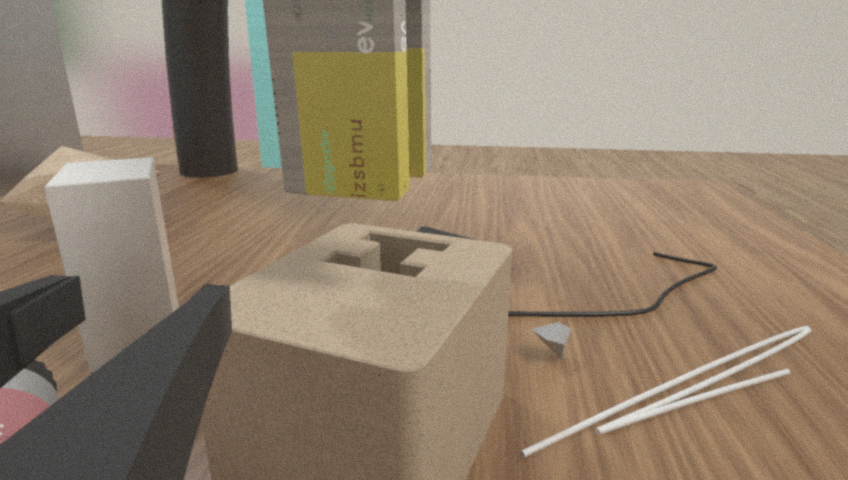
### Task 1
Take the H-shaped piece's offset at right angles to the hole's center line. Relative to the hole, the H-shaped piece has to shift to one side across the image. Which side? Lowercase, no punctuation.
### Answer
right
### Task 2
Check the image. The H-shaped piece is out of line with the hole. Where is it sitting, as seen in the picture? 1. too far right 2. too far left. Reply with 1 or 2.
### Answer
2
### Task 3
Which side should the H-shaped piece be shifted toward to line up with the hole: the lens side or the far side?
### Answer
the far side
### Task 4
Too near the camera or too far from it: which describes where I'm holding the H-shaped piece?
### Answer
Too near the camera.
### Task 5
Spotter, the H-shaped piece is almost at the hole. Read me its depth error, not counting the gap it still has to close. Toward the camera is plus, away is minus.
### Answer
+21.0 mm
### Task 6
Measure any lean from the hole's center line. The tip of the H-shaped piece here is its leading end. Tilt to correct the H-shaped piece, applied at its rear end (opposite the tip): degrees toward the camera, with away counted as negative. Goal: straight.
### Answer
-2°
